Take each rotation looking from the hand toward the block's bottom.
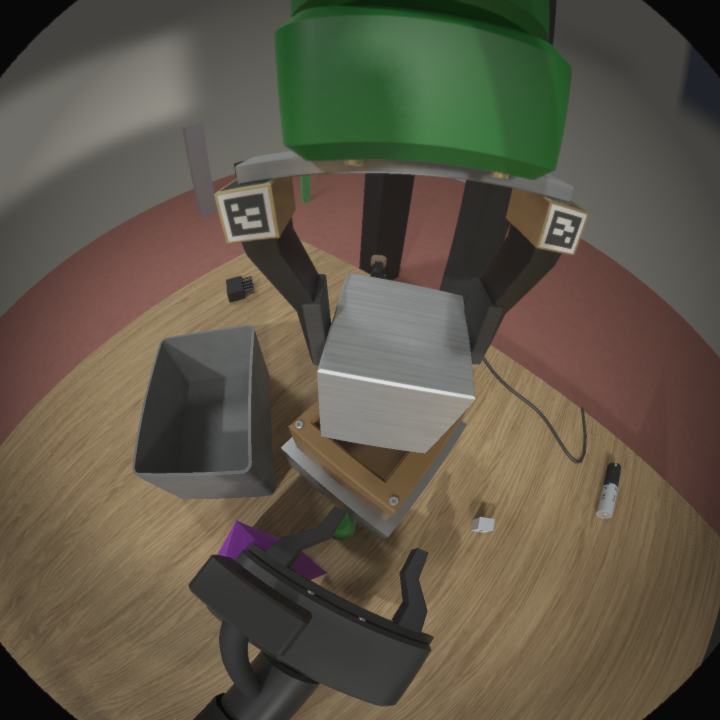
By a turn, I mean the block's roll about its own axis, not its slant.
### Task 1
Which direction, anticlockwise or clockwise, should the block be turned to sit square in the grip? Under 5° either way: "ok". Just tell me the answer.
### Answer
anticlockwise

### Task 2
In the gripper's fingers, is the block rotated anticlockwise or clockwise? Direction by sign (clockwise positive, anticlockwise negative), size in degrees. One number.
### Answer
+8
